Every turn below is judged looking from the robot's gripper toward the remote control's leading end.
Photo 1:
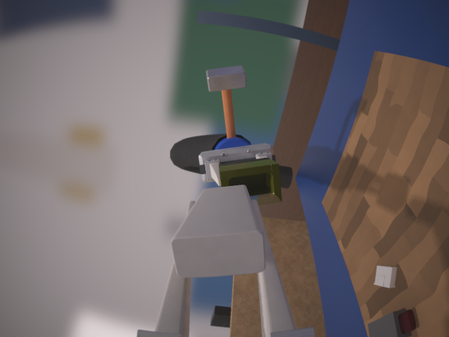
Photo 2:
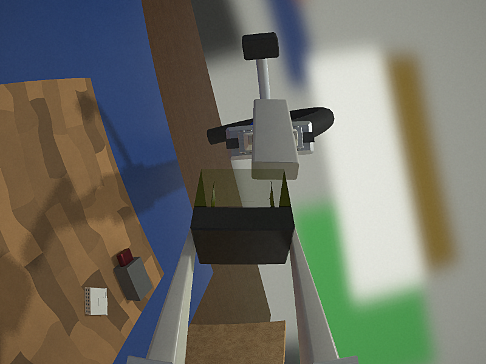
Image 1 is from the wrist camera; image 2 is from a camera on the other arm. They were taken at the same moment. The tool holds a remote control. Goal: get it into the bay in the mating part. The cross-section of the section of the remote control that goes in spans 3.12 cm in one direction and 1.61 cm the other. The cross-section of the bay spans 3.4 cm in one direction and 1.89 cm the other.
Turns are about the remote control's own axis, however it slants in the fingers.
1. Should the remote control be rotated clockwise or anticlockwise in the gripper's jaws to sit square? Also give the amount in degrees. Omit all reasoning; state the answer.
6° clockwise
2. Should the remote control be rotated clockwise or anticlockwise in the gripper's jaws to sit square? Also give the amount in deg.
6° clockwise
